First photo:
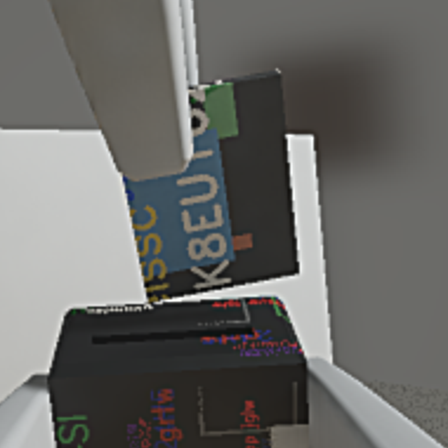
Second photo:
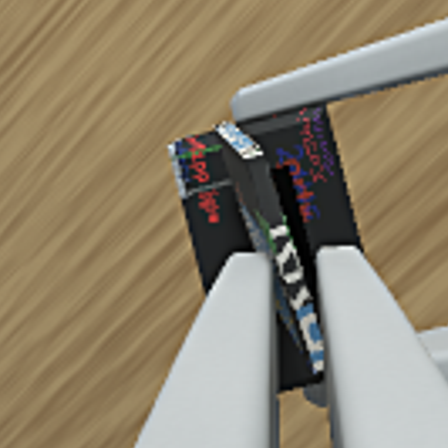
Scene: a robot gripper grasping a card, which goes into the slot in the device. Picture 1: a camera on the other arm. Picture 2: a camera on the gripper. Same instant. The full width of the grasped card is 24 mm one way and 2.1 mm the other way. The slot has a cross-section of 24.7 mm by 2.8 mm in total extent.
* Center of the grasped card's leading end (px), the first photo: (222, 286)
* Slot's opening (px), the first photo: (172, 335)
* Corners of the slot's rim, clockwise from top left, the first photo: (91, 336), (252, 326), (254, 334), (90, 344)
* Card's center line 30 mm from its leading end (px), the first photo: (195, 101)
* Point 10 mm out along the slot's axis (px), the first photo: (168, 274)
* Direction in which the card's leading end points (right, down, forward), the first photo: [0.16, 0.88, 0.44]
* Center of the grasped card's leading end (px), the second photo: (248, 208)
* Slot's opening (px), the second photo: (301, 254)
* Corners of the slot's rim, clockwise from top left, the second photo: (269, 169), (289, 164), (333, 339), (313, 344)
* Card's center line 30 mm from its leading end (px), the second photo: (285, 259)
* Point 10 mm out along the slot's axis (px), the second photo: (302, 266)
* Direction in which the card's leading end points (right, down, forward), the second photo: [-0.16, -0.04, 0.99]
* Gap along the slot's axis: 5.4 mm
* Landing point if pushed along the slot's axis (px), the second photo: (250, 204)
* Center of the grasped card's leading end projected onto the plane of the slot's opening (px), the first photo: (224, 317)

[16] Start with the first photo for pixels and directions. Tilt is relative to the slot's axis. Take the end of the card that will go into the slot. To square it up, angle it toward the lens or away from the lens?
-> Toward the lens

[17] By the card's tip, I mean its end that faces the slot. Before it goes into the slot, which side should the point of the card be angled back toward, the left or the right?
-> It should be angled back toward the left.

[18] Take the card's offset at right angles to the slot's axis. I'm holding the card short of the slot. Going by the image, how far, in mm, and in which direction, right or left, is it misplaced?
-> 8.2 mm, right

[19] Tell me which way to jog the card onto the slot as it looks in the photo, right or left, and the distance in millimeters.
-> Left, 8.2 millimeters

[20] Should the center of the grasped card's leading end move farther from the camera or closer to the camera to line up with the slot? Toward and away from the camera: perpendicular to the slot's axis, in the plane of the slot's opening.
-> Closer

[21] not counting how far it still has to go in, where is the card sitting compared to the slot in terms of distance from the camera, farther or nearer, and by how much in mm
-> farther, 5.5 mm

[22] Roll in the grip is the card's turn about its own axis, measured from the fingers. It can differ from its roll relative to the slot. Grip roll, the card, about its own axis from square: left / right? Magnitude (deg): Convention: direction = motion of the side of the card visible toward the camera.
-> Right, 14°

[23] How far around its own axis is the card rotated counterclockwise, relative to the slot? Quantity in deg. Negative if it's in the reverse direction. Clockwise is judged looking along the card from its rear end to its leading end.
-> 4

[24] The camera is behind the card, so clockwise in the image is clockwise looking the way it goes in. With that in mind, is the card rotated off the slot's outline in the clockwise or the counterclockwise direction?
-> It's rotated off in the counterclockwise direction.
